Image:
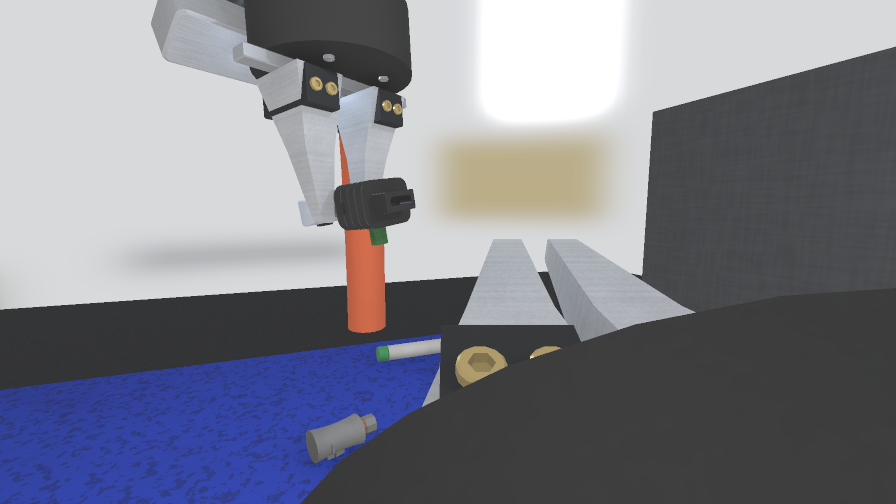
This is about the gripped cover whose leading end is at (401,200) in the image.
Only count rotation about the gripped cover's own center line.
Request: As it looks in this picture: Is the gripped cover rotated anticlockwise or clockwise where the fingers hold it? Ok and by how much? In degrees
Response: anticlockwise, 7.6 degrees
